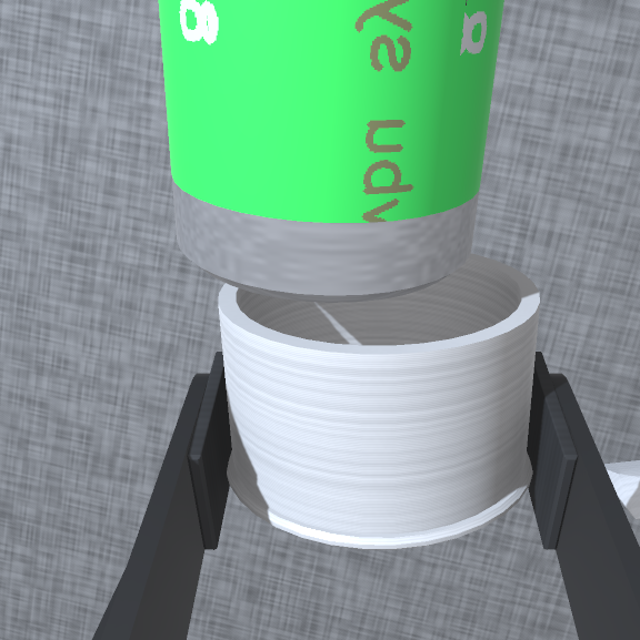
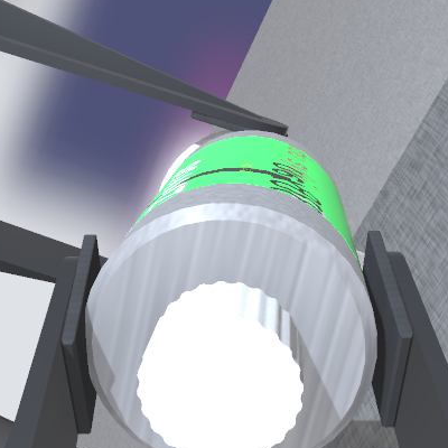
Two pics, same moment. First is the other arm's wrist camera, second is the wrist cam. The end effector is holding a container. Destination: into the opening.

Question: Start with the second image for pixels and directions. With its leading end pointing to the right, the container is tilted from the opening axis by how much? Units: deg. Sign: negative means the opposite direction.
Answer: +6

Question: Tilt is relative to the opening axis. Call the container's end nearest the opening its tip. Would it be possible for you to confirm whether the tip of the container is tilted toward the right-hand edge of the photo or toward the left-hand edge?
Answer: It is tilted toward the right-hand edge.

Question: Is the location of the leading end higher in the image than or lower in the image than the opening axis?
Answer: Higher

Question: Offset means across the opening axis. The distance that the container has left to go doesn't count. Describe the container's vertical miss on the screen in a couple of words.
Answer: Too far up

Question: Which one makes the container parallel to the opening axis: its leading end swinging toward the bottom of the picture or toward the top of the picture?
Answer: Down

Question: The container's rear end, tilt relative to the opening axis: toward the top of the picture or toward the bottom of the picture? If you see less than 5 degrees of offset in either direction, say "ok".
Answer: ok
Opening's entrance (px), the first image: (378,288)
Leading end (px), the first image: (325,245)
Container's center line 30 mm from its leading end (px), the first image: (331,41)
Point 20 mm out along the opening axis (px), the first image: (377,165)
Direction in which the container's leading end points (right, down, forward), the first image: [-0.05, 0.88, 0.47]
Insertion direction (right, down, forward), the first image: [0.01, 0.92, 0.39]
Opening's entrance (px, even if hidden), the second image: (250,242)
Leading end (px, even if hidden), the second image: (252,218)
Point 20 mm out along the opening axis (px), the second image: (254,264)
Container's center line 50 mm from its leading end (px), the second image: (239,285)
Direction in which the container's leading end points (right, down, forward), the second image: [0.07, -0.28, 0.96]
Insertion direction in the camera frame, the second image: [-0.03, -0.25, 0.97]
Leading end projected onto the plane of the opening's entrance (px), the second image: (250,211)
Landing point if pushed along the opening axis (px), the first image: (327,293)

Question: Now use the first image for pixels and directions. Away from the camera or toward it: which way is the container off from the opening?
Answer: toward

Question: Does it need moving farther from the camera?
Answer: Yes.

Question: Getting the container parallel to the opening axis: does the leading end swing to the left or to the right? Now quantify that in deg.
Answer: Right, 3 degrees

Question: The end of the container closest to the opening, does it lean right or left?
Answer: It leans left.
